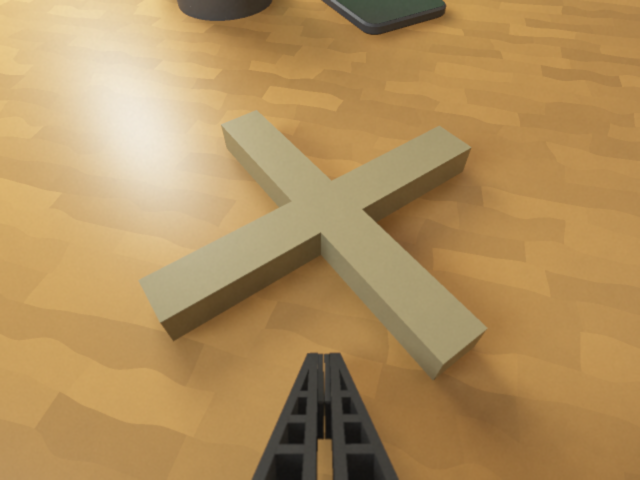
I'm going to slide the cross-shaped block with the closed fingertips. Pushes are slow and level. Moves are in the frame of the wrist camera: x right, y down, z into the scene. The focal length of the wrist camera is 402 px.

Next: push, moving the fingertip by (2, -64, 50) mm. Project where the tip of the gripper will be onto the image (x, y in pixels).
(326, 199)

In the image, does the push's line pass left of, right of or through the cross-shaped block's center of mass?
Through it

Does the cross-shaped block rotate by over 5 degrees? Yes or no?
No
